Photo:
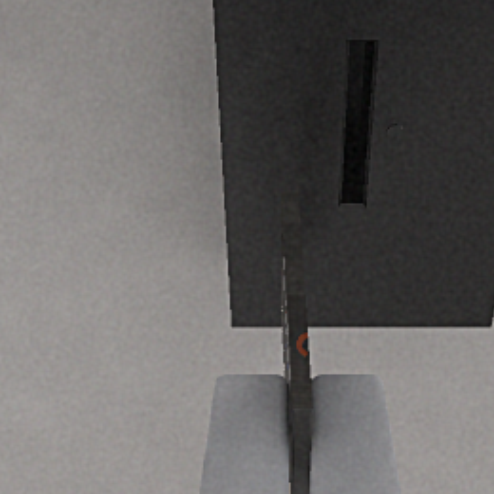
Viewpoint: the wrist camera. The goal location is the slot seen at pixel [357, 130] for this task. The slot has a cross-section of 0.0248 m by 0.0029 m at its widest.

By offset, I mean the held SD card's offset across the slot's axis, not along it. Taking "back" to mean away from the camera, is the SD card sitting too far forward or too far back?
too far back
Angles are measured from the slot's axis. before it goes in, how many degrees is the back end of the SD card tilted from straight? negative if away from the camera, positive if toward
-3°
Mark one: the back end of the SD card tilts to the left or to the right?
right
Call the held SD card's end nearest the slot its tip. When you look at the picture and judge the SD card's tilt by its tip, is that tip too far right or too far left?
The tip is too far left.
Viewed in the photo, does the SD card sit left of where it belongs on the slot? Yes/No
Yes
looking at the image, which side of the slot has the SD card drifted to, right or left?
left
